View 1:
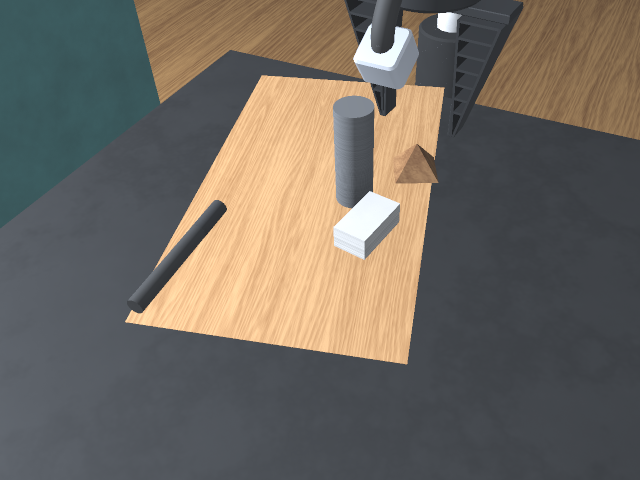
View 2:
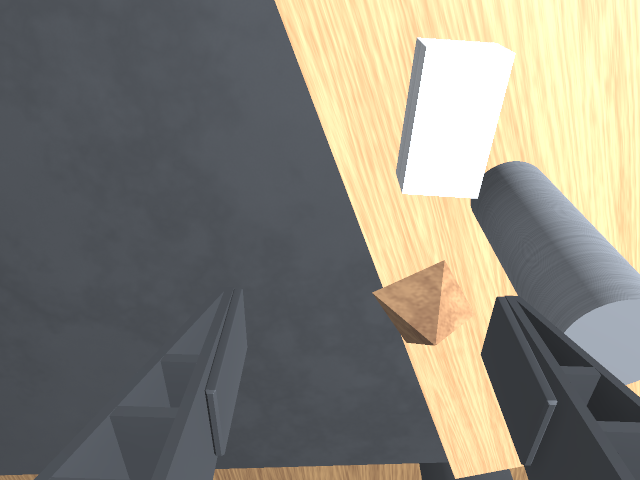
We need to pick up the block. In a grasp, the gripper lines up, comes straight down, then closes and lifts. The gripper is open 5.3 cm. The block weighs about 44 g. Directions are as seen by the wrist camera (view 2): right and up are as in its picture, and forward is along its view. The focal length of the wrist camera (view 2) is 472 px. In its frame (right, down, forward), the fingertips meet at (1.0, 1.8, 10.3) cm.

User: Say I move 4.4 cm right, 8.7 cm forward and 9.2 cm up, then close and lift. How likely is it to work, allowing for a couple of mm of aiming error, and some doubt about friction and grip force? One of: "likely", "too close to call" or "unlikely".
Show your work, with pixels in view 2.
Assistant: Open fingertips: (389, 55) and (520, 58)
Their height above the table: 1.2 cm
Way in: clear.
The fingers overlap it by 1.2 cm from their tips.
Width at the pads: 3.3 cm
Once gripped, the pads press on it head-on.
Weight: about 44 g
Center of mass: (448, 120), 2.6 cm horizontally from the middle of where it's gripped
The pads can hold that.
Answer: likely

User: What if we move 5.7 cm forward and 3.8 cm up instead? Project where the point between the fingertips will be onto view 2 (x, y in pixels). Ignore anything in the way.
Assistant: (349, 180)

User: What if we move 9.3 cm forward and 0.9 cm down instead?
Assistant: (344, 304)

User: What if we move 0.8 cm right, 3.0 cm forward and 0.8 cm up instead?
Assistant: (383, 275)

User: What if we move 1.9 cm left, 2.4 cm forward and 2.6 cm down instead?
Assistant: (286, 402)

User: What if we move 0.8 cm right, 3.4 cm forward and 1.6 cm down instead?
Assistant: (381, 357)

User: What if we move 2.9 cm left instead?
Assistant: (231, 322)

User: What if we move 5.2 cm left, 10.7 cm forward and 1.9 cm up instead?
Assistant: (225, 237)

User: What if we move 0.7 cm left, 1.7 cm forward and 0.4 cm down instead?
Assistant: (332, 324)
